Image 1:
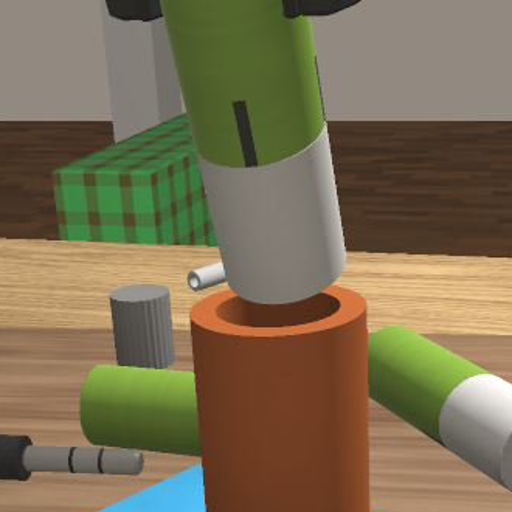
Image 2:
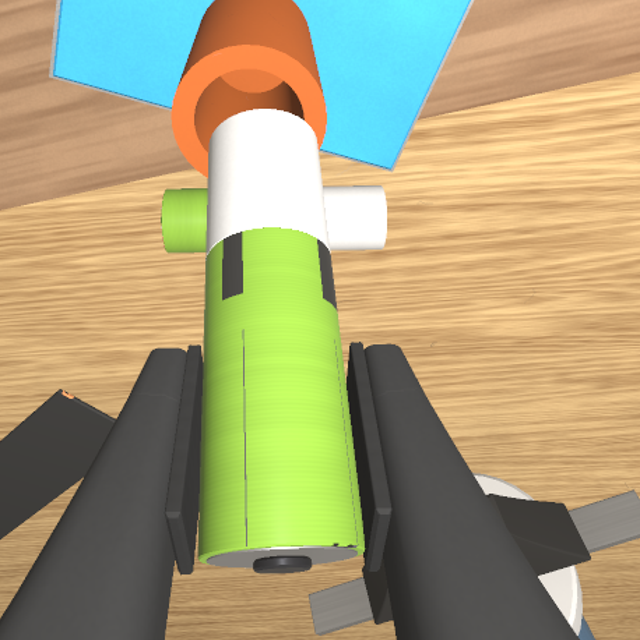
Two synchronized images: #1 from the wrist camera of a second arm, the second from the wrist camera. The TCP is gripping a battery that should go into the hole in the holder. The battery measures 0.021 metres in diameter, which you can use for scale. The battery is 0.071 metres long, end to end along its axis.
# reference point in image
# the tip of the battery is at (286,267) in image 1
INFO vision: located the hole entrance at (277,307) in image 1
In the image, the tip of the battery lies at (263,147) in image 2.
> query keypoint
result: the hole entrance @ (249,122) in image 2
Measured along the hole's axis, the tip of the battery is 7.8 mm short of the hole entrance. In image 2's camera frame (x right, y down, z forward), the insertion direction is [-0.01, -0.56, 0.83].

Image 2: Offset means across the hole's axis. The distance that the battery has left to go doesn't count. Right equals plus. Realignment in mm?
-2.9 mm
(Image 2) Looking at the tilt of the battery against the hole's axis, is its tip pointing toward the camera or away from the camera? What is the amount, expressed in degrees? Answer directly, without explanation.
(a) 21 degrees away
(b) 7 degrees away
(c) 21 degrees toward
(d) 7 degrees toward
c
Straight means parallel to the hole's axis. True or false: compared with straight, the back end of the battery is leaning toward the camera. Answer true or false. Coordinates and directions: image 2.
false
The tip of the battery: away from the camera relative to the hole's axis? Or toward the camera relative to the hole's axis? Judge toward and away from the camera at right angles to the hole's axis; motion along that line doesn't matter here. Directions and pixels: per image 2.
Away
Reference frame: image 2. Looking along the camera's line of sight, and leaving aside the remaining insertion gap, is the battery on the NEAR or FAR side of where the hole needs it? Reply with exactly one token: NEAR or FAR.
FAR
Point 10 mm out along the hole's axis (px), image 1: (275,251)
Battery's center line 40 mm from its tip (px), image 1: (243,48)
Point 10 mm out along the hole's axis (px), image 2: (248,144)
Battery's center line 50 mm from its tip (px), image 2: (275,401)
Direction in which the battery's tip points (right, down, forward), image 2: [-0.04, -0.82, 0.58]
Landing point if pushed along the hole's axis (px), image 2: (263,130)
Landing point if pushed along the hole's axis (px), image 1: (288,311)
